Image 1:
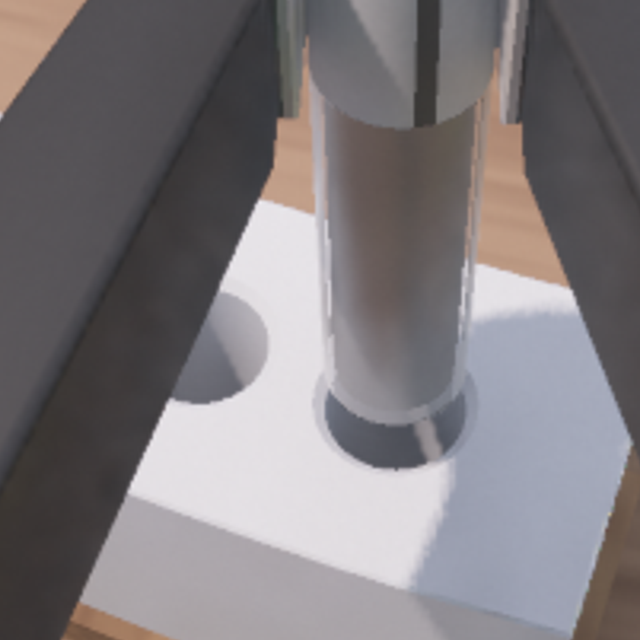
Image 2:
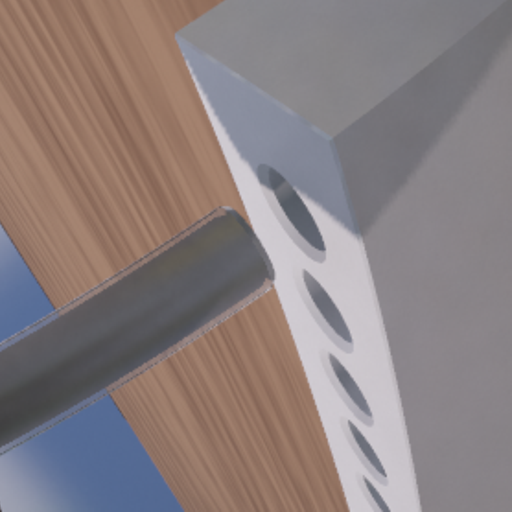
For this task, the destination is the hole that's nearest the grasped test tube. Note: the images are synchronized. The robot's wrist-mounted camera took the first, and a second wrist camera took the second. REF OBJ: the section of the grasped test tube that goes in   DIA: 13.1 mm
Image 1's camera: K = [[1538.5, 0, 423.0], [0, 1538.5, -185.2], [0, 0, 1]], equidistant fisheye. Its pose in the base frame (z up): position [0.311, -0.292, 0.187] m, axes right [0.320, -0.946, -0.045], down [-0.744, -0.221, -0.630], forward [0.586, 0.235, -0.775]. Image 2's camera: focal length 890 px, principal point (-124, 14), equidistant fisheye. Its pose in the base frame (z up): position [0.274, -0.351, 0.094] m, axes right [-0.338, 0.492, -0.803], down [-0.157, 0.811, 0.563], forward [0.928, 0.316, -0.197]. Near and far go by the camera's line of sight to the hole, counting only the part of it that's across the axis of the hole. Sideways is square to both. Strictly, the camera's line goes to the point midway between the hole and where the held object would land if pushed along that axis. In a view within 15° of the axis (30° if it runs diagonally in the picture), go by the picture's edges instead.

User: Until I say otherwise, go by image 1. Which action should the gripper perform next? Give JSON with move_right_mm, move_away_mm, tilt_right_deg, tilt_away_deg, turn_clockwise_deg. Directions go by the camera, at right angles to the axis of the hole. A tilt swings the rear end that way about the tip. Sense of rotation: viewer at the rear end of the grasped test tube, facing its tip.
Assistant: {"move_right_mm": 0.1, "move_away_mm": 0.1, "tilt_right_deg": 0, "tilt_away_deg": 0, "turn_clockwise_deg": 0}
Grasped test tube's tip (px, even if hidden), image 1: (394, 368)
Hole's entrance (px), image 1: (395, 402)
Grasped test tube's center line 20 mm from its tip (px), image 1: (397, 246)
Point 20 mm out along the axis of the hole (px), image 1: (398, 290)
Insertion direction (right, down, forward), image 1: [-0.02, 0.78, 0.63]
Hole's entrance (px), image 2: (291, 213)
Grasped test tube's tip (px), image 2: (250, 243)
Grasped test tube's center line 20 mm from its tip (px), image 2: (121, 328)
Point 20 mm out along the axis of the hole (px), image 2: (166, 298)
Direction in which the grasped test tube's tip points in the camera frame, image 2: [0.86, -0.52, -0.01]
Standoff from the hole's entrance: 0.0069 m
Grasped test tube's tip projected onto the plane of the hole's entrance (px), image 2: (291, 214)
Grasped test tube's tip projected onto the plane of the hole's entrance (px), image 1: (394, 403)
